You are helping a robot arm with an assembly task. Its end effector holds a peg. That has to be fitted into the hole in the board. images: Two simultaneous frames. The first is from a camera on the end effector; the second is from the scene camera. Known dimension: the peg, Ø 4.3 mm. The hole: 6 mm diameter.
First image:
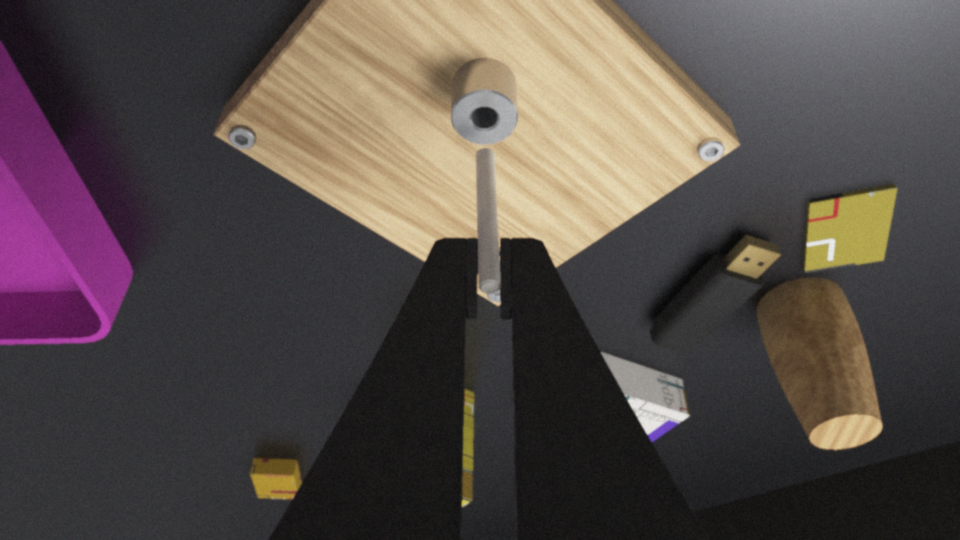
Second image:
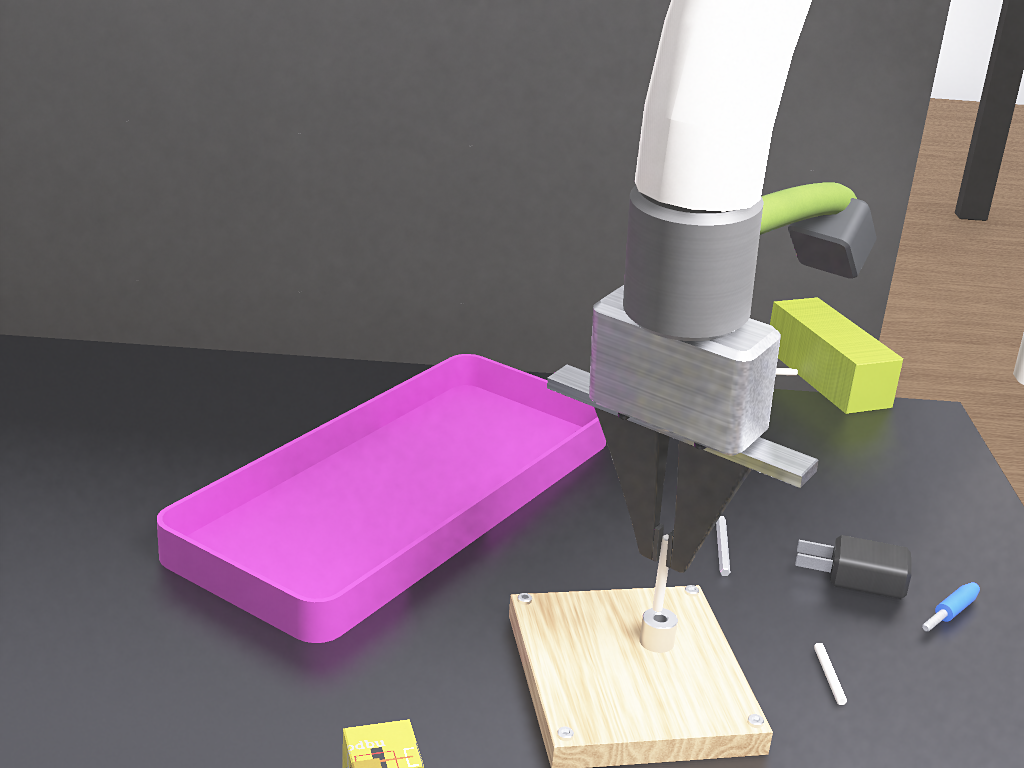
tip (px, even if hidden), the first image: (484, 153)
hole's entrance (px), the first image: (484, 119)
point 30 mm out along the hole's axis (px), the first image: (483, 211)
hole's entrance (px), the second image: (660, 617)
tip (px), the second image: (657, 609)
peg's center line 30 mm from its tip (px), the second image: (665, 552)
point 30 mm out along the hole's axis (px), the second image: (668, 559)
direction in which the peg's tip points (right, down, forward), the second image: [-0.06, 0.86, 0.50]
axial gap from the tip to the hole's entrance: 6.8 mm
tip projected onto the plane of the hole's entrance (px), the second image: (655, 622)
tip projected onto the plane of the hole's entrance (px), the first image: (485, 134)

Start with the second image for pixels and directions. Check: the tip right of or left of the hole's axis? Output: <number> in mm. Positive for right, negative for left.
-1.8

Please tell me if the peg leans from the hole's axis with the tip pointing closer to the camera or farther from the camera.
farther

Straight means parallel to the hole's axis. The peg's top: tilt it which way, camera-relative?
Away from the camera.

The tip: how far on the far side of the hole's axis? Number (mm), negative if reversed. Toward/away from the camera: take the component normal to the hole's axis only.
-4.0

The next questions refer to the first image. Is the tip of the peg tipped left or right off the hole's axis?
left

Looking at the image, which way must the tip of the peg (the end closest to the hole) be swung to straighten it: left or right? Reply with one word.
right
